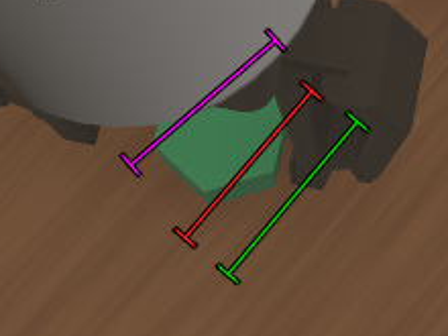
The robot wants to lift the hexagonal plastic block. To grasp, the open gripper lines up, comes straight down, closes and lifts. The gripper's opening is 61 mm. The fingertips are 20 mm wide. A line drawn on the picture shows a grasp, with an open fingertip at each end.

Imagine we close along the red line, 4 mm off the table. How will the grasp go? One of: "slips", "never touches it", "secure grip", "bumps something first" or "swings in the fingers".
secure grip
